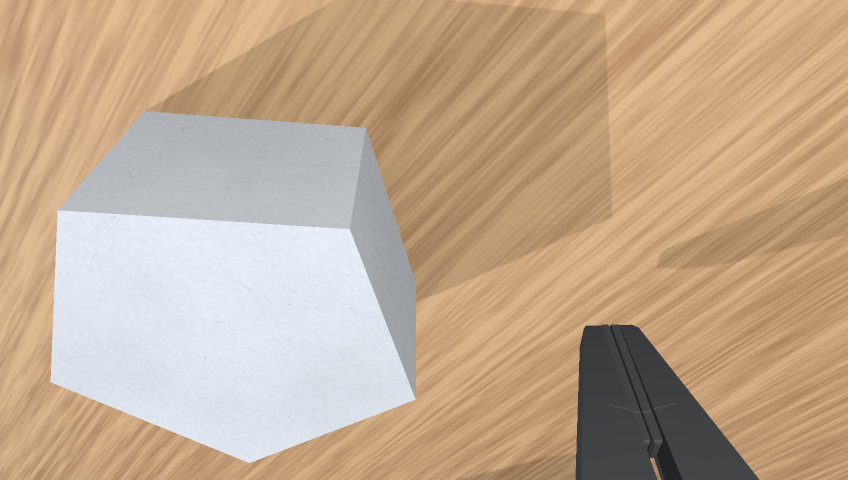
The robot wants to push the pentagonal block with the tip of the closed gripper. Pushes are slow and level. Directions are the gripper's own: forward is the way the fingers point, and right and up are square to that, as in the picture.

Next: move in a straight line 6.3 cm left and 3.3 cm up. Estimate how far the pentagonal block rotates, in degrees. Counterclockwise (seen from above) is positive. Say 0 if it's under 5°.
40
